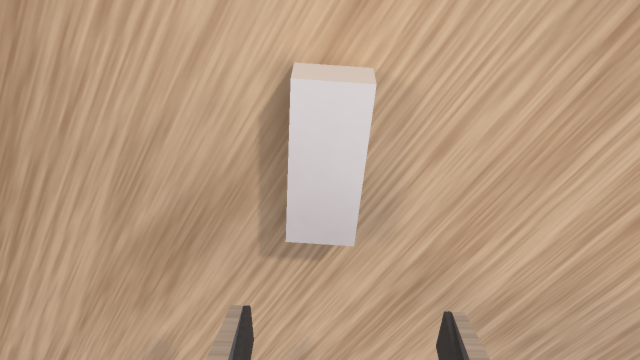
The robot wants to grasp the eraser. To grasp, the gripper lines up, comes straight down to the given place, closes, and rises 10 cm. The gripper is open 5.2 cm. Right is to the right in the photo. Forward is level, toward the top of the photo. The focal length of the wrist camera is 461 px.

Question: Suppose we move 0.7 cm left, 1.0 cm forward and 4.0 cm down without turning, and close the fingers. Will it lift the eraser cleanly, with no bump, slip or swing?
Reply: Yes.

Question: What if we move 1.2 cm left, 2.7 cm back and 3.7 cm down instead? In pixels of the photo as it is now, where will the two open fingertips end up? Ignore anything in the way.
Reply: (241, 289) and (378, 293)

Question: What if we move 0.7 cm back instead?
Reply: (254, 339) and (435, 344)

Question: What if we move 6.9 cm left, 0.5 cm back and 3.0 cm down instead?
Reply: (66, 256) and (216, 260)

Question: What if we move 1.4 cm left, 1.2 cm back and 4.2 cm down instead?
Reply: (234, 252) and (375, 256)
